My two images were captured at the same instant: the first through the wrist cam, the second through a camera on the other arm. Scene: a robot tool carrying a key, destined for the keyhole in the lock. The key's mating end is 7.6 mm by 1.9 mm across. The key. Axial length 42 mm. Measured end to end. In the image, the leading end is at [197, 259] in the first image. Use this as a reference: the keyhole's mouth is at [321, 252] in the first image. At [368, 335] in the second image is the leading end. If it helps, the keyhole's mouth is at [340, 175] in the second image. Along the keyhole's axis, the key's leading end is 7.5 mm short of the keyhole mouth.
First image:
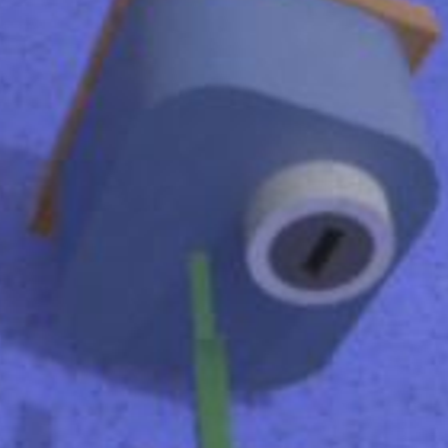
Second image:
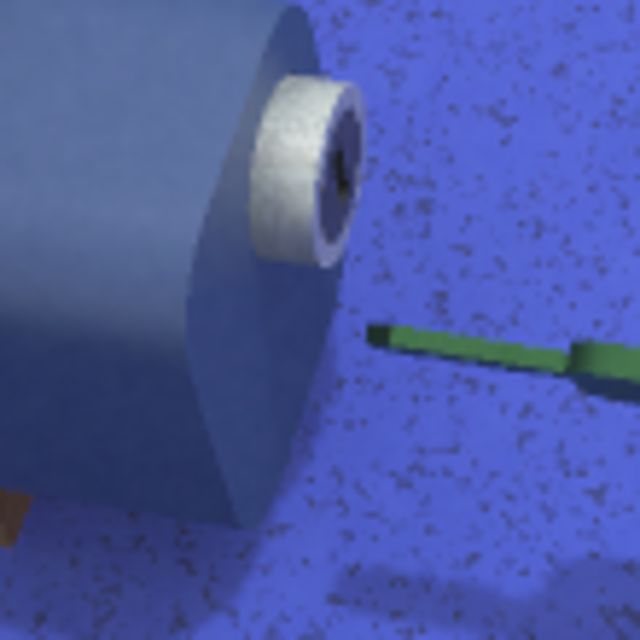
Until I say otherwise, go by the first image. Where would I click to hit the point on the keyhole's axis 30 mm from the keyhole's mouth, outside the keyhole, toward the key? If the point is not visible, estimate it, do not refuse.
[354, 440]
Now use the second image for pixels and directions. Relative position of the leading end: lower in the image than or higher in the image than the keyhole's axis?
lower
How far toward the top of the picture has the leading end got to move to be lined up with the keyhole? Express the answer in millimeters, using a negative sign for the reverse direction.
14.7
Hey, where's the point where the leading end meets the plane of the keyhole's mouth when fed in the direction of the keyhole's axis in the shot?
[292, 323]
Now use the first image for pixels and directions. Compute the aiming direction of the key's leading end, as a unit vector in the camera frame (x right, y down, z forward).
[-0.09, -0.77, 0.63]
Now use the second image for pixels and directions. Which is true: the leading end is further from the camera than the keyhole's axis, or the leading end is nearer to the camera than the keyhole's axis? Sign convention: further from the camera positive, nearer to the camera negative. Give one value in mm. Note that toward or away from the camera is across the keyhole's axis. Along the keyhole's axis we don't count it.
-9.1
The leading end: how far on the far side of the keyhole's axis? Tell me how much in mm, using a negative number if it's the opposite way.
-9.1
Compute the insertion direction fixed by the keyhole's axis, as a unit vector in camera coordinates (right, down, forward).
[-0.98, -0.14, 0.14]
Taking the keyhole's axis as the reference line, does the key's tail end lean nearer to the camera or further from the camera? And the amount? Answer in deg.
0.0 deg
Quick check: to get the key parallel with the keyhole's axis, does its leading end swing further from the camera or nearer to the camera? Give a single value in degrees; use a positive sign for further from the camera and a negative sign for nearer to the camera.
0.0
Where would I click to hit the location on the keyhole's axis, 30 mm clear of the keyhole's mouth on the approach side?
[639, 220]
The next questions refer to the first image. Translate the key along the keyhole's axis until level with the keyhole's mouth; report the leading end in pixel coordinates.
[193, 216]
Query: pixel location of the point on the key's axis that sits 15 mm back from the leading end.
[205, 355]
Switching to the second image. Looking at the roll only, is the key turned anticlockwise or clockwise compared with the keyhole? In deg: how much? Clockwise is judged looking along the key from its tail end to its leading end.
23.7 deg anticlockwise
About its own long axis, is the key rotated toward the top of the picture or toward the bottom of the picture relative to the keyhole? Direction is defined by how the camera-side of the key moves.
down
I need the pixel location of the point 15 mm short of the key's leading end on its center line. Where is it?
[524, 359]
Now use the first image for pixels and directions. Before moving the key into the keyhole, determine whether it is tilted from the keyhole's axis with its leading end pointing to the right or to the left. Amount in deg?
0.0 deg
